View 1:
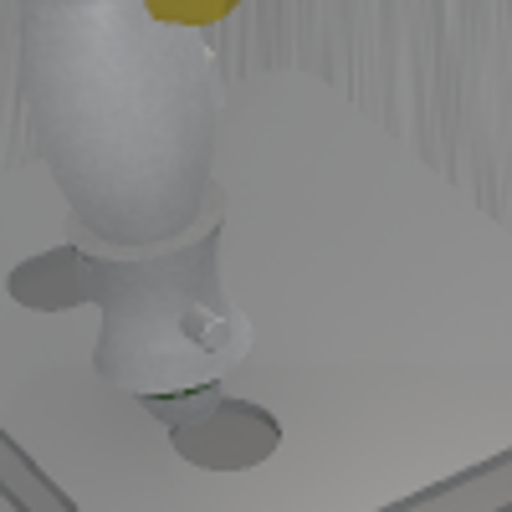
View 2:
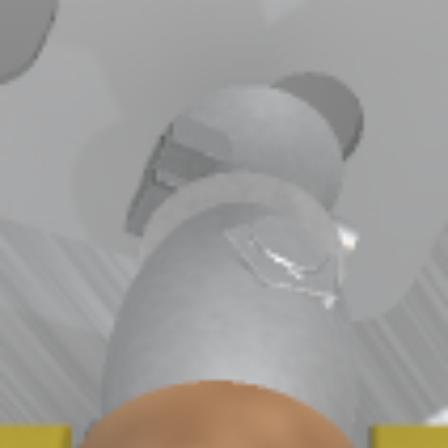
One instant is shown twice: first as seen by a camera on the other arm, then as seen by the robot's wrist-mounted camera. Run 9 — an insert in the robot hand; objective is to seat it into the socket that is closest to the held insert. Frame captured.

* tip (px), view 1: (186, 408)
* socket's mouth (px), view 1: (225, 433)
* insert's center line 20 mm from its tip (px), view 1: (141, 196)
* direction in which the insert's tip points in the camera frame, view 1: [0.19, 0.83, 0.52]
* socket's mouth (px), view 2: (305, 126)
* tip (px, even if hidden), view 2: (254, 130)
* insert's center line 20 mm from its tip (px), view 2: (240, 277)
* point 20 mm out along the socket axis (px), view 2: (362, 269)
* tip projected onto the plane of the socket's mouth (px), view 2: (253, 126)
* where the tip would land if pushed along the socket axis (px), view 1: (186, 414)
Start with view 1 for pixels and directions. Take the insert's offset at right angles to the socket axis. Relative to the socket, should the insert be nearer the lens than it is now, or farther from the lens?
Nearer
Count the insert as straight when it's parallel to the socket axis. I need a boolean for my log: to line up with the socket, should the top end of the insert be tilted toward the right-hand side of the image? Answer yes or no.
yes
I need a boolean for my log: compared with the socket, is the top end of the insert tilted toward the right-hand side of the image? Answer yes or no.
no
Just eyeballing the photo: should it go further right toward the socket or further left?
It should go further right.
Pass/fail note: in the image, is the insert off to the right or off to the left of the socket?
Off to the left
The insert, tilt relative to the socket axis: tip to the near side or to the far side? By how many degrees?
near side, 6°
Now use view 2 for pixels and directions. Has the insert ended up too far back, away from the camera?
No
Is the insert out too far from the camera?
No
